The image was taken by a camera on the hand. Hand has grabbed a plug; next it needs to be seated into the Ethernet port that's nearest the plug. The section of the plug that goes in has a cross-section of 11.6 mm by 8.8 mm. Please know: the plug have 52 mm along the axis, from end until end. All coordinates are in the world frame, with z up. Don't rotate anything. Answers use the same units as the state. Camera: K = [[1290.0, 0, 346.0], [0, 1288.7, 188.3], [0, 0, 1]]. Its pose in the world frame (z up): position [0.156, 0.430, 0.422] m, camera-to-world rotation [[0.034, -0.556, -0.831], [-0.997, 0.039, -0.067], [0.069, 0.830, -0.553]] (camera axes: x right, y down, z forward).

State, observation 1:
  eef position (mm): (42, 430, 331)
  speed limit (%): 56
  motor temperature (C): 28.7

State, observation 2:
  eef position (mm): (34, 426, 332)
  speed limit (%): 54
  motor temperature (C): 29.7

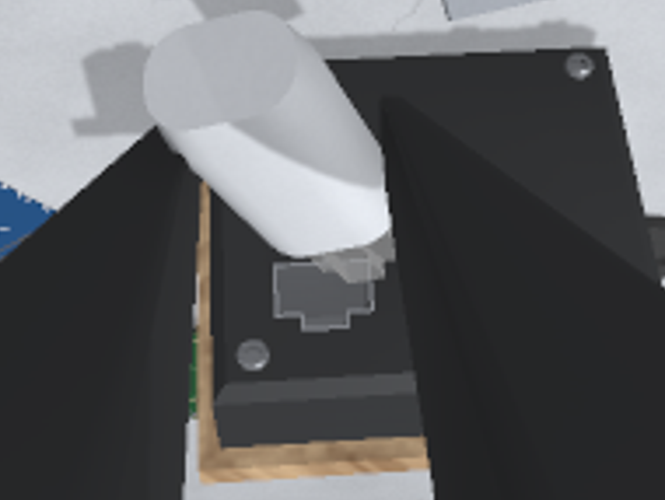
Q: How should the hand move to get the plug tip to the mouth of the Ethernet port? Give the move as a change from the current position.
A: (-3, 6, 5)
